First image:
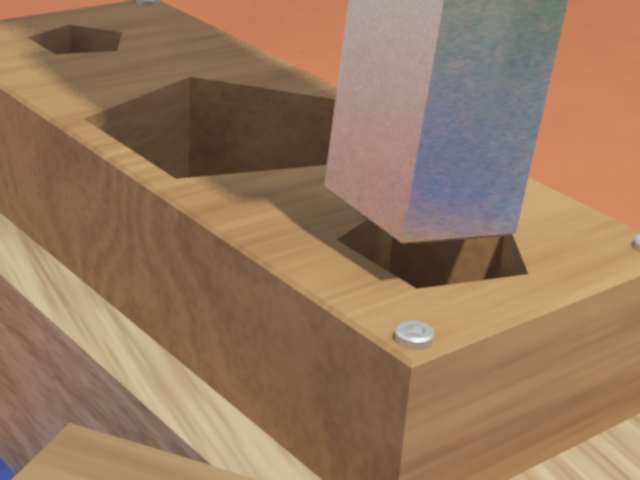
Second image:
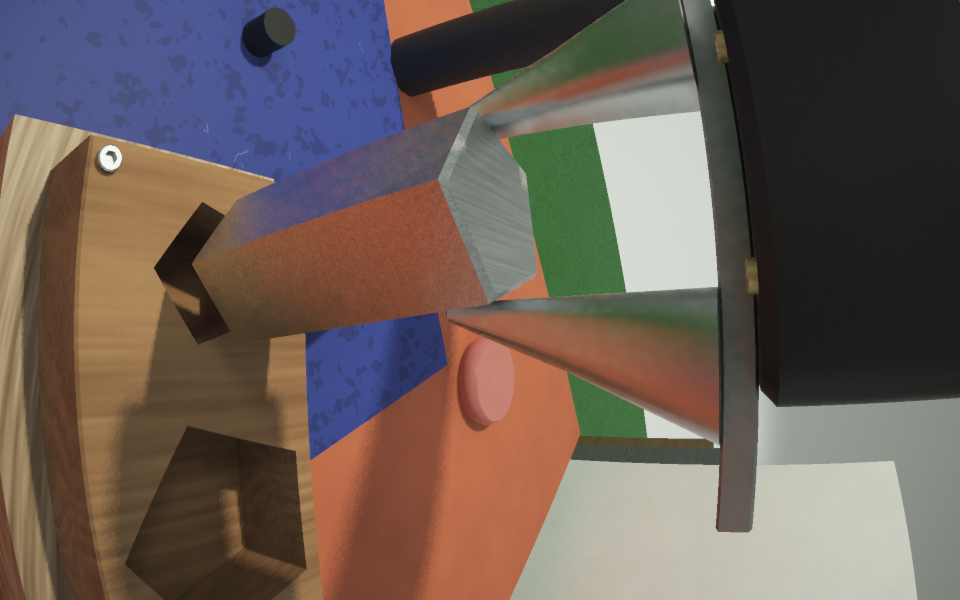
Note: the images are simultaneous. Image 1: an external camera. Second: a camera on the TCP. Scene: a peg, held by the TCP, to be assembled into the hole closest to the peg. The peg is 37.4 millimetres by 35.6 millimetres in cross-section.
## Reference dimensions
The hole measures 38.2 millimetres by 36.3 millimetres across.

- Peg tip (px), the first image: (424, 200)
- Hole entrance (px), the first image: (436, 243)
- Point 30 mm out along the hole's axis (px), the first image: (453, 101)
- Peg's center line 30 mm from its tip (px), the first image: (450, 56)
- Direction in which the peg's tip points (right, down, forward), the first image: [-0.11, 0.85, 0.51]
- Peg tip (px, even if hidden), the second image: (251, 273)
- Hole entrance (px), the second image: (217, 274)
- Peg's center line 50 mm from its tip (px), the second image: (401, 230)
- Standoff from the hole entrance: 10.3 mm
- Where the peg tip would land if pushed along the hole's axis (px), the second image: (229, 276)
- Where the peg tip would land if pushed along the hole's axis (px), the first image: (419, 247)

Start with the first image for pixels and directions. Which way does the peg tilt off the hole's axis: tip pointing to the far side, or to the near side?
Far side

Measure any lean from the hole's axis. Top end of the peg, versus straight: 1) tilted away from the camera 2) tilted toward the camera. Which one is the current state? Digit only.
2

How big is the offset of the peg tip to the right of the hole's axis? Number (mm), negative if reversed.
-3.3

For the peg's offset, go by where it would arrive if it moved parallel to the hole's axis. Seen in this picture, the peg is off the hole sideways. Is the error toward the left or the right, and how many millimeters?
Toward the left, 3.3 mm

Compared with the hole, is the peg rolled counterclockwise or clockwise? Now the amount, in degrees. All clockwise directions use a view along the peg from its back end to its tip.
Clockwise, 1 degree

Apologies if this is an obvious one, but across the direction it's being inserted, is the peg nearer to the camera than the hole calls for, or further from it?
nearer

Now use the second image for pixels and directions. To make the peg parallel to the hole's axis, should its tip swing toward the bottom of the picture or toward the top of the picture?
Up

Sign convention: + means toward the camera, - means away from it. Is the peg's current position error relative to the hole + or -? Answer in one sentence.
The error is -.

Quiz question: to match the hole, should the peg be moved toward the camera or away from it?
Toward it
